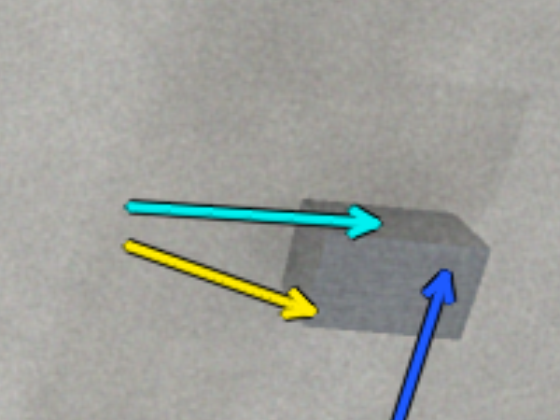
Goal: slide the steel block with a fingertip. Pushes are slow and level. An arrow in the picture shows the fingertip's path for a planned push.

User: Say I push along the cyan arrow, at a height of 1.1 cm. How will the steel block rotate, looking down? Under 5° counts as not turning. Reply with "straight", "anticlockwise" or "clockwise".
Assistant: clockwise
